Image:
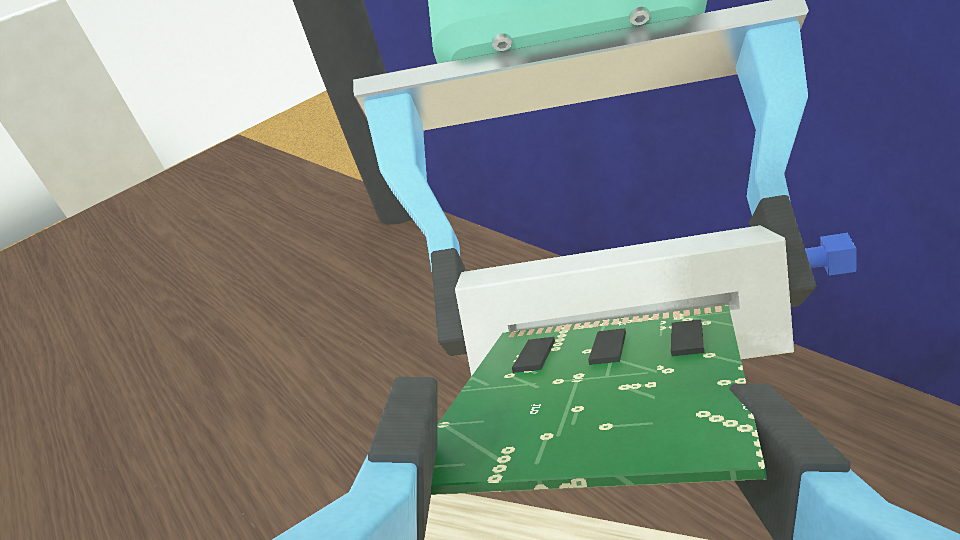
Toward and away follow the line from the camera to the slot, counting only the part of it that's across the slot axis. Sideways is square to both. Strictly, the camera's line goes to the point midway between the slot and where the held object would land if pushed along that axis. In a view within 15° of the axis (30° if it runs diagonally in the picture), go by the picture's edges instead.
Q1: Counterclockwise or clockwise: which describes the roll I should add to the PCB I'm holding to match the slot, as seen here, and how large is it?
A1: Clockwise, 3°.

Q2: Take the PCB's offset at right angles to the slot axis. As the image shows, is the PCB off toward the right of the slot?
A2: No

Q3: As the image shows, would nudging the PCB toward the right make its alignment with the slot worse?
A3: No

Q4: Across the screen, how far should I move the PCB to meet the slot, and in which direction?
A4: 2.7 mm to the right

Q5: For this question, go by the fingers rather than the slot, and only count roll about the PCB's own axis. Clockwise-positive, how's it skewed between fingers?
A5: -14°

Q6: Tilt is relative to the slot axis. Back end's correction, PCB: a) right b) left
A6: a

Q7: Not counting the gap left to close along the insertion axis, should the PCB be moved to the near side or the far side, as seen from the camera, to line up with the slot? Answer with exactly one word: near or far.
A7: far

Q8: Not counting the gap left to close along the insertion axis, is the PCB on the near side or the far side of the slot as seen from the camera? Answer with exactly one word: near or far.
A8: near
